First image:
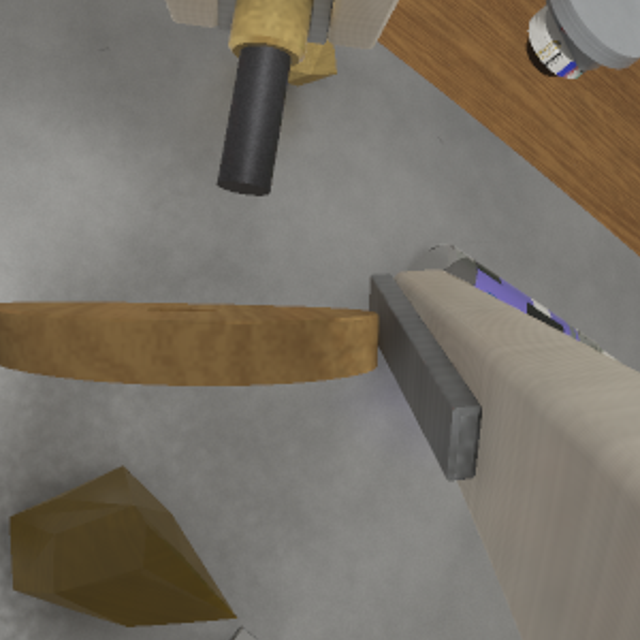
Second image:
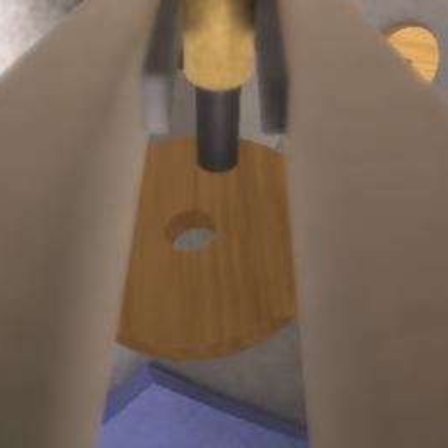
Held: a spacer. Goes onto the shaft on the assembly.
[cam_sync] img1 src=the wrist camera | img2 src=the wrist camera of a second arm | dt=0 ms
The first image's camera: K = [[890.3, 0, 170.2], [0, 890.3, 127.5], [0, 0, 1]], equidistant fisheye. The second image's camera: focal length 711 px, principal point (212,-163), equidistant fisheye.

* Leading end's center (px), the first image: (183,310)
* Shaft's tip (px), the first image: (243,188)
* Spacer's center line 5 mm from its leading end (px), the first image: (182,356)
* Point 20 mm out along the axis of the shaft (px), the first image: (211,367)
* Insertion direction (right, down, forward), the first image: [0.19, -0.95, 0.26]
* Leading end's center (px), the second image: (190,230)
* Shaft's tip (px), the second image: (217,159)
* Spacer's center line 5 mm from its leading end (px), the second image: (196,246)
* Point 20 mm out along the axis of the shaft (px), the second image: (216,245)
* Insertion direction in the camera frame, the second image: [0.00, -0.95, -0.30]
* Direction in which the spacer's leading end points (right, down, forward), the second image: [-0.15, -0.90, -0.41]
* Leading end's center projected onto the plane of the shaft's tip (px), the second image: (189,165)
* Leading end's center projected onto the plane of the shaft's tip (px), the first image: (207,179)

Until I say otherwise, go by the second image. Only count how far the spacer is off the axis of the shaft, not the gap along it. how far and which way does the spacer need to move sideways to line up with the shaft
4.1 mm right

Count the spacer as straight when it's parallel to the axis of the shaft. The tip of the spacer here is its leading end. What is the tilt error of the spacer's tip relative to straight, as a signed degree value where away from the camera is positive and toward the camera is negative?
-7°

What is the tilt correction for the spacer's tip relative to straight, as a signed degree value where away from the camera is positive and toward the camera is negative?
+7°

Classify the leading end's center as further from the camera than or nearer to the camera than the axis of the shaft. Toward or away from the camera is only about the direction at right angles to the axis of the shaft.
Nearer
